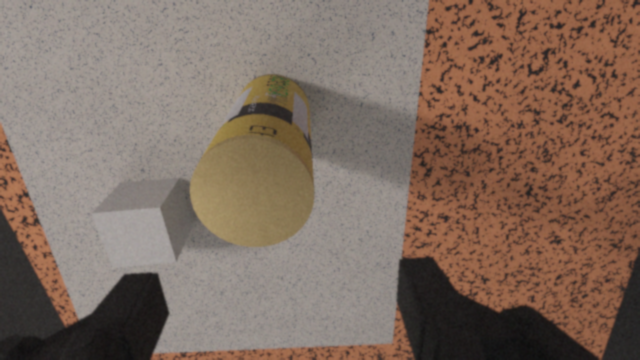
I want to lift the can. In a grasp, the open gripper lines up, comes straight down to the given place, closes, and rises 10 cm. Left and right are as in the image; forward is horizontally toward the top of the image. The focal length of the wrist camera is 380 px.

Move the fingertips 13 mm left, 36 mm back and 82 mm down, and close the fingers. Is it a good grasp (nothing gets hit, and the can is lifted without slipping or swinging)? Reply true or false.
false

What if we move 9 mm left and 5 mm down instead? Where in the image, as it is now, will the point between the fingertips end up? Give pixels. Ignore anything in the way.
(250, 274)

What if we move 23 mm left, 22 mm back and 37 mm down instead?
(229, 265)
